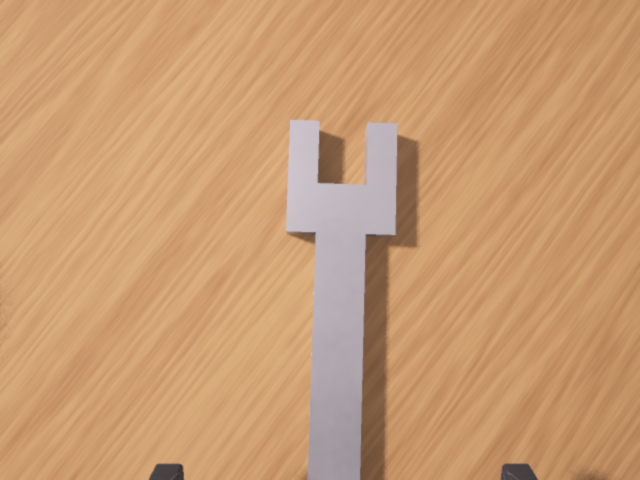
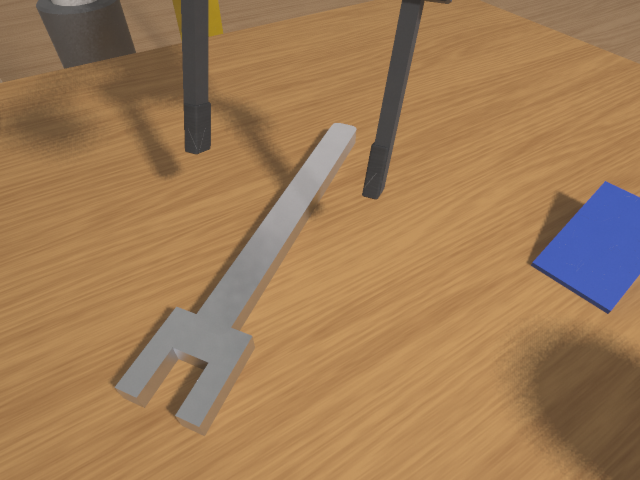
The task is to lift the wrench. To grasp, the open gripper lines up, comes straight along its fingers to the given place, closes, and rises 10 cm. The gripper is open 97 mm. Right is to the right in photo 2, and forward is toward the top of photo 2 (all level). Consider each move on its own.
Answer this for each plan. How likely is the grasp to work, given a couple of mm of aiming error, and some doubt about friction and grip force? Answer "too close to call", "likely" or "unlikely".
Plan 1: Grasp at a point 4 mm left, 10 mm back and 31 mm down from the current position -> too close to call
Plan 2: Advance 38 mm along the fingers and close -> likely
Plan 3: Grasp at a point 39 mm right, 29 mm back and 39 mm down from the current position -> unlikely
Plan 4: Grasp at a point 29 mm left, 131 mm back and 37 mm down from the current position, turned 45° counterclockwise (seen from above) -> unlikely
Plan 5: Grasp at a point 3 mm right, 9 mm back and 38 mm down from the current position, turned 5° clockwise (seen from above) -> likely
